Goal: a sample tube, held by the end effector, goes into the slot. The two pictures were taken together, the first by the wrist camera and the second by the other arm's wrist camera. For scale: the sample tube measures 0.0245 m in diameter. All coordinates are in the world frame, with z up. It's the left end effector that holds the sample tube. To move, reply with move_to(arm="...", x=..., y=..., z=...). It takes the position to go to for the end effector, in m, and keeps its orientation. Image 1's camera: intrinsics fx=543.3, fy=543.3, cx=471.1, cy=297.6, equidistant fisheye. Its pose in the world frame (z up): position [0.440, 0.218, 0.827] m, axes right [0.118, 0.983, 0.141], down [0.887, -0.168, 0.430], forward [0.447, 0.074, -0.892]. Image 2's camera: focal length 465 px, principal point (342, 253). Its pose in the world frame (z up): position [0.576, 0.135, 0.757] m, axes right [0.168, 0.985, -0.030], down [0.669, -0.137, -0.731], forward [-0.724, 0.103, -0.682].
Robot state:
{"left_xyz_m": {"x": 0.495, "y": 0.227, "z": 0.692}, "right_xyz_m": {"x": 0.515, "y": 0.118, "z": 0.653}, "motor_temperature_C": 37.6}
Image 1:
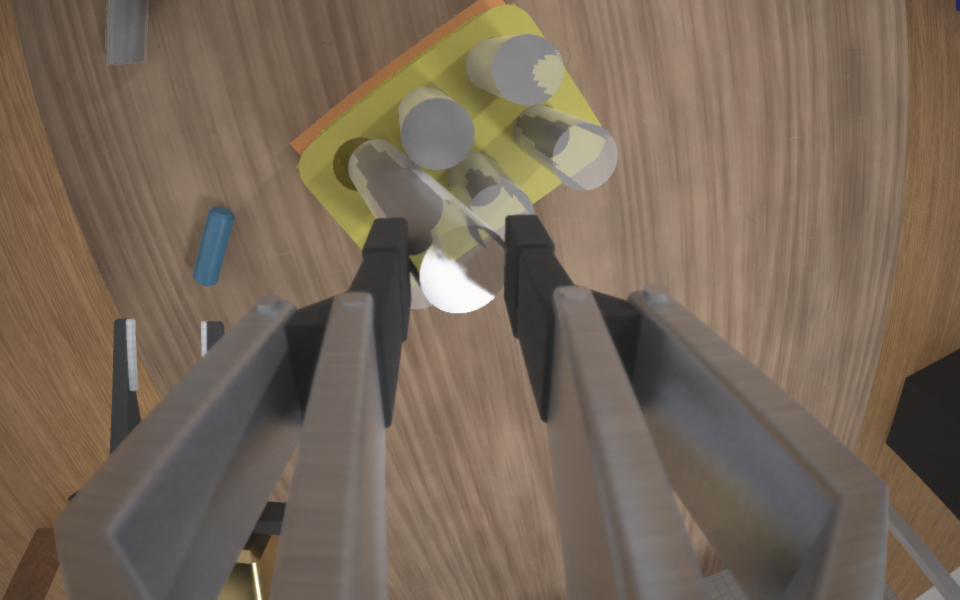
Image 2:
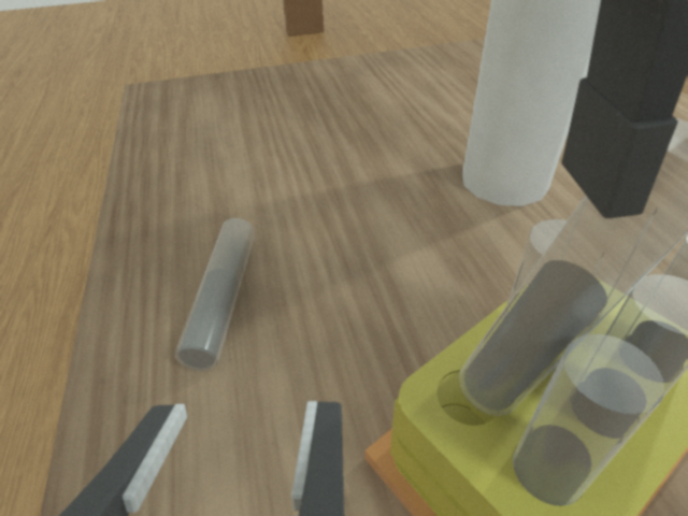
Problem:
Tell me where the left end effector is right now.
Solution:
{"x": 0.495, "y": 0.227, "z": 0.692}
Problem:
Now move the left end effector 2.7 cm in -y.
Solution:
move_to(arm="left", x=0.495, y=0.200, z=0.692)
